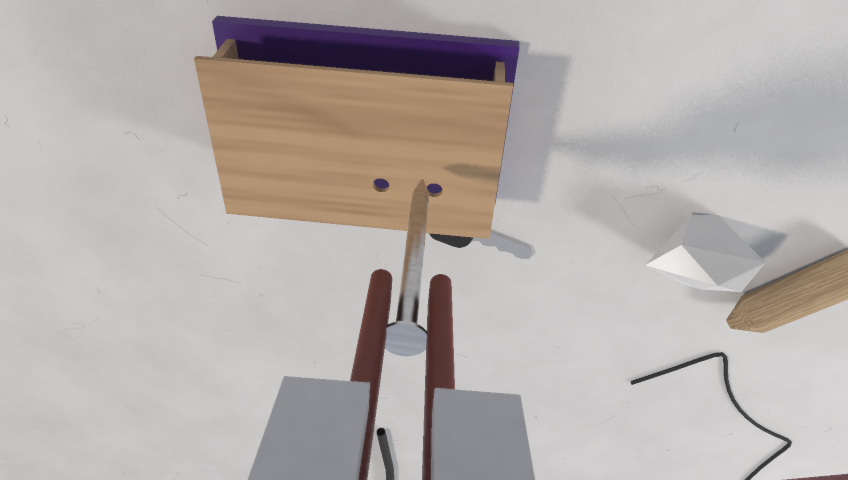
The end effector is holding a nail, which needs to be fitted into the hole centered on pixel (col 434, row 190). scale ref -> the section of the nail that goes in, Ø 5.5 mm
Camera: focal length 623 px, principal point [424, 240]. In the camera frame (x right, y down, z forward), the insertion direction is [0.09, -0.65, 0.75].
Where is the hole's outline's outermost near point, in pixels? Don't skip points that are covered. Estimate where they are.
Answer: [435, 183]
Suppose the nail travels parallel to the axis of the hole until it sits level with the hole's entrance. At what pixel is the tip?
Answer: [425, 163]
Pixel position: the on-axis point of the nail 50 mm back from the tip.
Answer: [410, 287]
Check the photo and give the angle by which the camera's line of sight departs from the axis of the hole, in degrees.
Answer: 37°
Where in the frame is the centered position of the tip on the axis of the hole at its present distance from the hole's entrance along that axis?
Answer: [431, 206]
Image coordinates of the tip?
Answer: [422, 179]
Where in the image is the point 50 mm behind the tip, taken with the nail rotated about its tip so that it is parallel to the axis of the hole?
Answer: [404, 287]
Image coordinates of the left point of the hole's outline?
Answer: [425, 188]
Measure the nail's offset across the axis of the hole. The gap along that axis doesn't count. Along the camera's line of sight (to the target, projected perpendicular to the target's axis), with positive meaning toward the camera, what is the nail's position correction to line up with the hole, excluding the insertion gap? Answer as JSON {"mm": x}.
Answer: {"mm": -10.5}
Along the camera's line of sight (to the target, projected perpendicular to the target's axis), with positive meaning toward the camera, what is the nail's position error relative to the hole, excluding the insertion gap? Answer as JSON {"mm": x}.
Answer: {"mm": 10.5}
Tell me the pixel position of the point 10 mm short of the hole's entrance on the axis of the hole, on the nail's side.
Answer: [431, 207]
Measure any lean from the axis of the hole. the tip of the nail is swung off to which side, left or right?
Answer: left
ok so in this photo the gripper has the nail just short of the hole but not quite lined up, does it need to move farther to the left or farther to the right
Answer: farther to the right
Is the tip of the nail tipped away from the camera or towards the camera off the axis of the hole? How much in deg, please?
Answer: Away, 1°
